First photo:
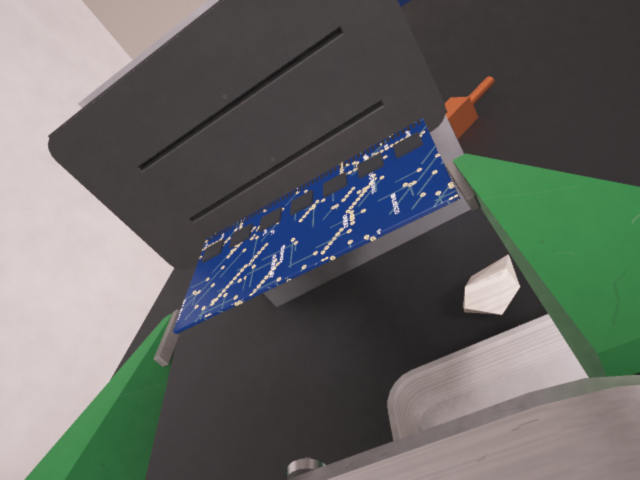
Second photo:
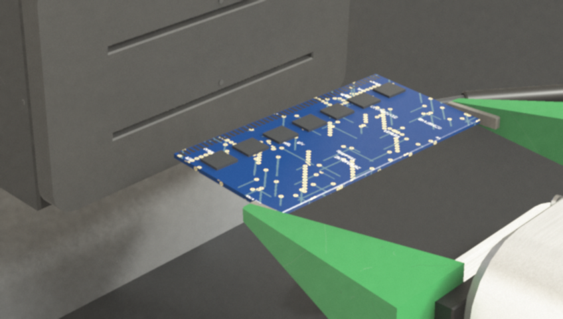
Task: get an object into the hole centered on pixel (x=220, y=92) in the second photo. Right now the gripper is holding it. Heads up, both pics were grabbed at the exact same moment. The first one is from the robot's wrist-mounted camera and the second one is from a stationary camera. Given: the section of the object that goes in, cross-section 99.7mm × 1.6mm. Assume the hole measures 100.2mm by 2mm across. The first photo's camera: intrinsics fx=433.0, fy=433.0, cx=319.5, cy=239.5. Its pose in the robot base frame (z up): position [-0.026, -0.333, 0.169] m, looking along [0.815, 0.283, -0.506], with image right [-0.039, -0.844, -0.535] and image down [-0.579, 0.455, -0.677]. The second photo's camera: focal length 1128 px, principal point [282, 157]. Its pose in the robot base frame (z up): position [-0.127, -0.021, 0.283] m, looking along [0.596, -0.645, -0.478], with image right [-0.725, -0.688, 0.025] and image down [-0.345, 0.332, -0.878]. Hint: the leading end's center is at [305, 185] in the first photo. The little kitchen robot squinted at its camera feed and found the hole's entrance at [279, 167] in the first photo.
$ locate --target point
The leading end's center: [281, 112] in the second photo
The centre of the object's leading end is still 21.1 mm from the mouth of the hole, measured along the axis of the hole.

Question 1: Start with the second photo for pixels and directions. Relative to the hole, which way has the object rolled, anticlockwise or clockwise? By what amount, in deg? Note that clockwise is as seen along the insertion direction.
anticlockwise, 0.2°
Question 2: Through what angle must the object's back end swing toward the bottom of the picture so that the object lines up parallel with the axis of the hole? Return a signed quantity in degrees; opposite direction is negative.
-2.0
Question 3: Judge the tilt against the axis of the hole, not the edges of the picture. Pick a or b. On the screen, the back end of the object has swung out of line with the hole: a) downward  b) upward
a
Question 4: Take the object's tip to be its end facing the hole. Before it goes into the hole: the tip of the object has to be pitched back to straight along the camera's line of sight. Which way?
Toward the lens
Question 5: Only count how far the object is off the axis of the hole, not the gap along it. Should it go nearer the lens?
Yes
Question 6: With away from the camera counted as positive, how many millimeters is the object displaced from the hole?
10.9 mm
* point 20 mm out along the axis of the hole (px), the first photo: [277, 189]
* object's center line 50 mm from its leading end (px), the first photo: [298, 270]
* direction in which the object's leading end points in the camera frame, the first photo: [0.01, -0.61, 0.80]
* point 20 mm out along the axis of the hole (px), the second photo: [259, 110]
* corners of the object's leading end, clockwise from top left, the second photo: [179, 150], [370, 75], [370, 79], [179, 155]
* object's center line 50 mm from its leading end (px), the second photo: [383, 163]
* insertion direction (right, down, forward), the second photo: [-0.73, -0.34, 0.60]
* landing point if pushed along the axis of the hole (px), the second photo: [240, 94]
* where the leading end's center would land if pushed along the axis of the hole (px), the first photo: [304, 161]
